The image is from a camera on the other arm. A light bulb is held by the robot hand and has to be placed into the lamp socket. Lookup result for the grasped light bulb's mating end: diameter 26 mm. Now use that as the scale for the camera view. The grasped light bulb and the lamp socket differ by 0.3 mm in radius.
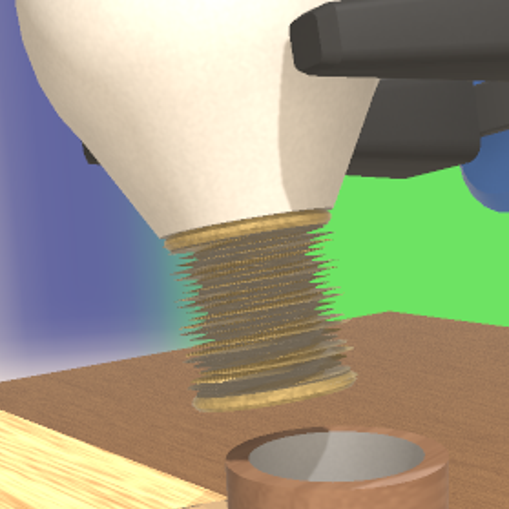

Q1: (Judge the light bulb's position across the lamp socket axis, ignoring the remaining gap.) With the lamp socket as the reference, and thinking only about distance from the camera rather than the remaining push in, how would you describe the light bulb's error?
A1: Further from the camera than the target

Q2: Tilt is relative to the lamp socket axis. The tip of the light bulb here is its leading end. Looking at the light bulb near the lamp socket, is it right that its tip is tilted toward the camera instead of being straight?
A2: Yes

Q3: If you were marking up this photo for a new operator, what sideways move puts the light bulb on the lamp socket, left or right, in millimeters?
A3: Right, 8.9 mm

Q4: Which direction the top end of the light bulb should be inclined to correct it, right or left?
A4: It should be inclined to the right.
